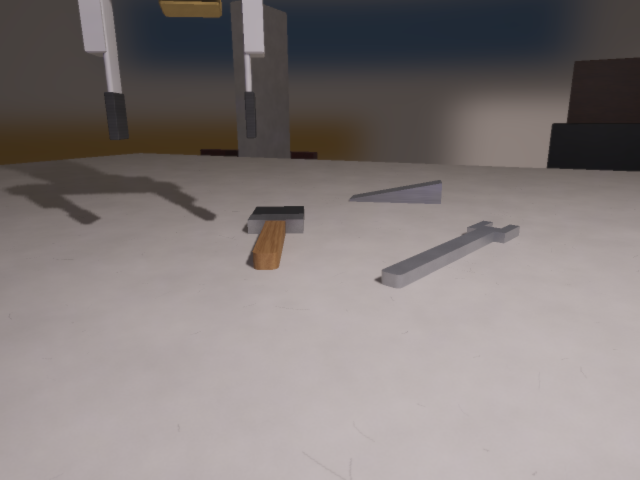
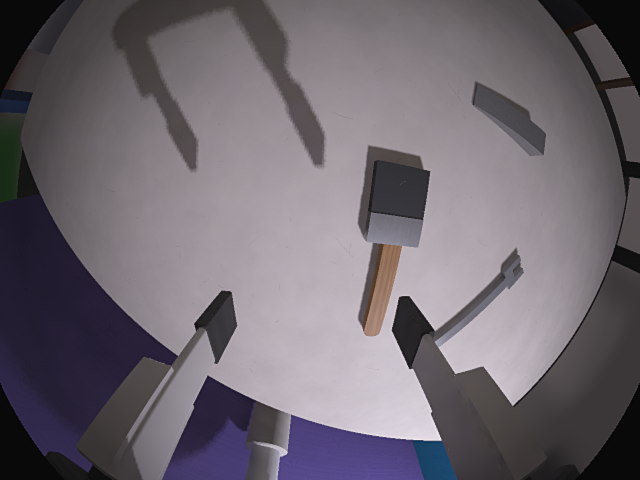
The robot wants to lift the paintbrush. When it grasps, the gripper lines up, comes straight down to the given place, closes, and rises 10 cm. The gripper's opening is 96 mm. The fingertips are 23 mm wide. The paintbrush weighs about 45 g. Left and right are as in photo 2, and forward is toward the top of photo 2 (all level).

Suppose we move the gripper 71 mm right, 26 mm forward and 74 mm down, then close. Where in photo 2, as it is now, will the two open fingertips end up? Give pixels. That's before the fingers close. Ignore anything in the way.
(342, 237) and (441, 240)

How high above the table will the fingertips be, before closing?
13 mm

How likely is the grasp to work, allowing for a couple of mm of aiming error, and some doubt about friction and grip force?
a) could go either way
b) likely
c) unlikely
a

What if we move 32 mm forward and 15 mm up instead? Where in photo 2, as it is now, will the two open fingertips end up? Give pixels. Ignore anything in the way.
(215, 269) and (413, 275)

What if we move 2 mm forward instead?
(234, 306) and (395, 311)

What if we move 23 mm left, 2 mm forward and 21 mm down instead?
(215, 289) and (353, 296)

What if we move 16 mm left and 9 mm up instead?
(205, 315) and (372, 325)

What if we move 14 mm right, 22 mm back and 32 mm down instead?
(271, 312) and (395, 313)

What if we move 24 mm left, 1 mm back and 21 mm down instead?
(214, 292) and (351, 300)

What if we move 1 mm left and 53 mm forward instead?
(220, 221) and (404, 226)

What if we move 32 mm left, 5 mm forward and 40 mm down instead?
(214, 274) and (337, 280)
